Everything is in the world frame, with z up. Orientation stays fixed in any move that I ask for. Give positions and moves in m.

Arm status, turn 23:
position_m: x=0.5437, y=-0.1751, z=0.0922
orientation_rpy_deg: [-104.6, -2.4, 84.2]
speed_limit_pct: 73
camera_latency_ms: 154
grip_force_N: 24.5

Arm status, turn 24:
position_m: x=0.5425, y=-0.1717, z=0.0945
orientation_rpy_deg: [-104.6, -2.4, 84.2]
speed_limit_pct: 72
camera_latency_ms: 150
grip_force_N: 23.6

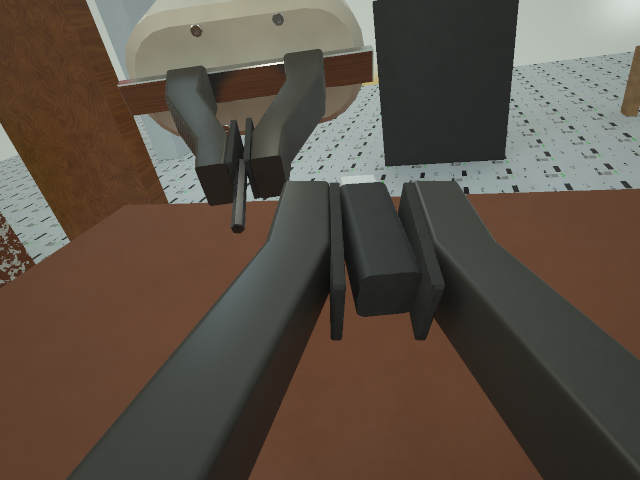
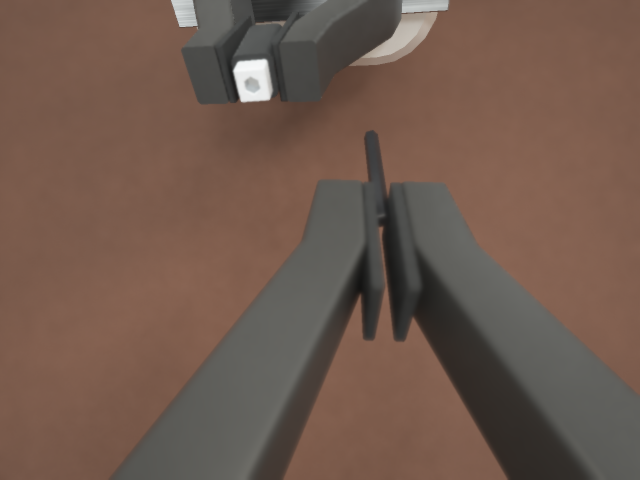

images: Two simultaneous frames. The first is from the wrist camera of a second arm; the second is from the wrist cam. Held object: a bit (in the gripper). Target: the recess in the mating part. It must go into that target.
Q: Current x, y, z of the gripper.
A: x=0.5425, y=-0.1717, z=0.0945
